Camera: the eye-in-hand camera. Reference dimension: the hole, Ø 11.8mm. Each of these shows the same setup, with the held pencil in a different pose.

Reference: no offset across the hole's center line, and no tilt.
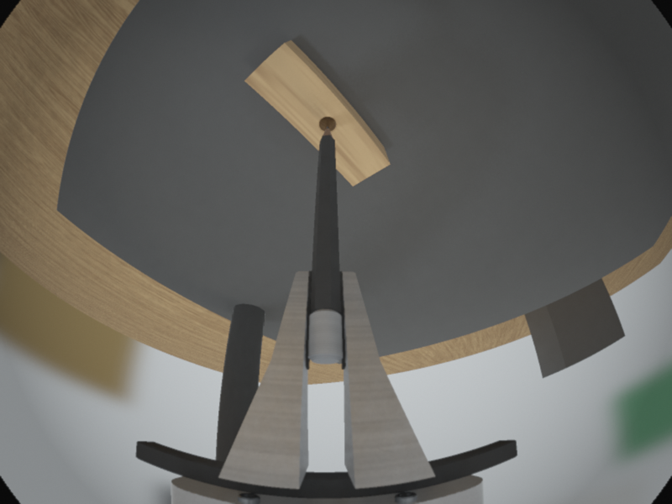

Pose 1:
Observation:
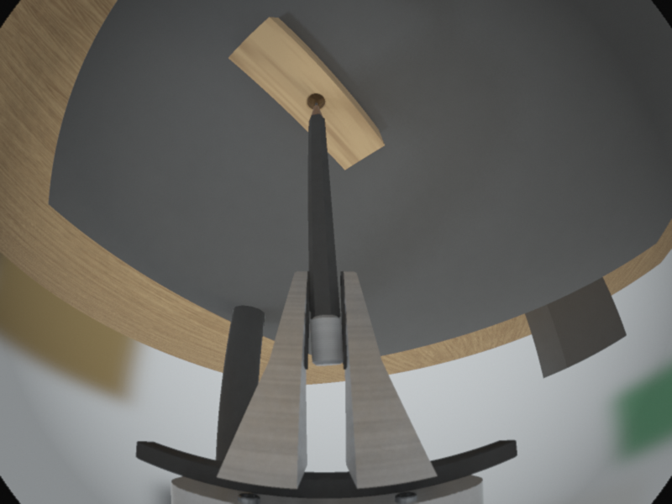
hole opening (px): (316, 102)
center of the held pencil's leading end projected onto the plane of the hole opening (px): (316, 101)
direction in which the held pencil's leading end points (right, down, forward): [-0.07, -0.87, 0.48]

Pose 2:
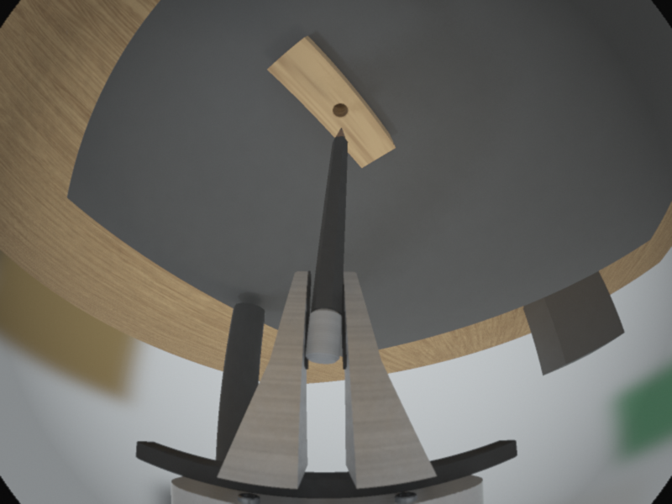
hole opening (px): (340, 110)
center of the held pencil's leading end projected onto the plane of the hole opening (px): (339, 113)
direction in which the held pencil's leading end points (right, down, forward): [0.05, -0.78, 0.62]

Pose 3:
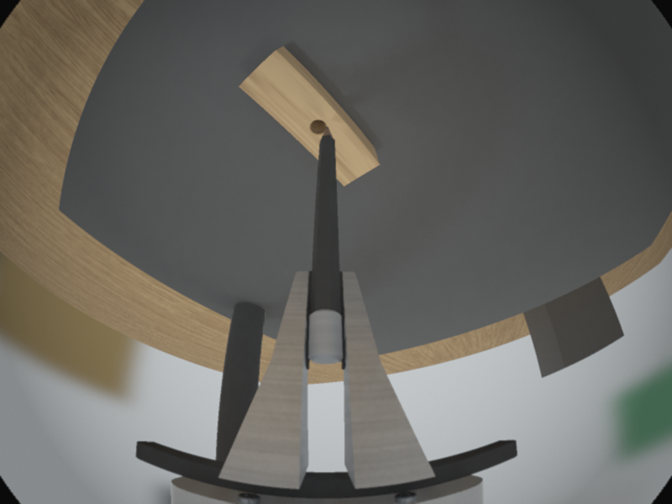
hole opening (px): (318, 127)
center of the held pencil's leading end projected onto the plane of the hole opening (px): (327, 121)
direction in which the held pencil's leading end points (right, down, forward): [-0.02, -0.78, 0.62]

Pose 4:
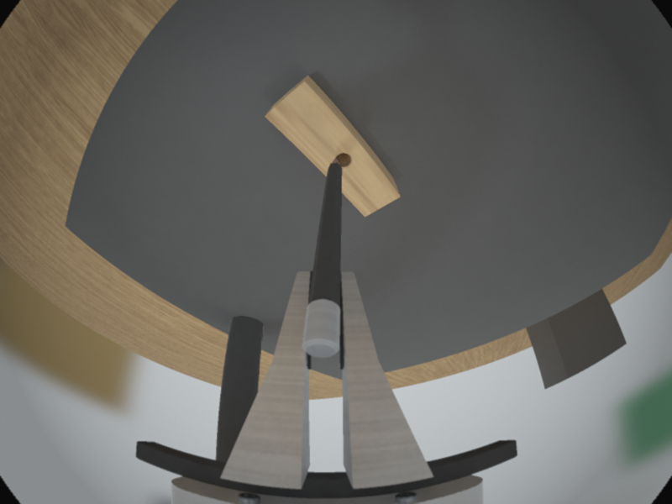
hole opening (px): (343, 160)
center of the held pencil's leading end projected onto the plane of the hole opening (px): (335, 157)
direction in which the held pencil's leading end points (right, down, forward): [0.03, -0.64, 0.77]
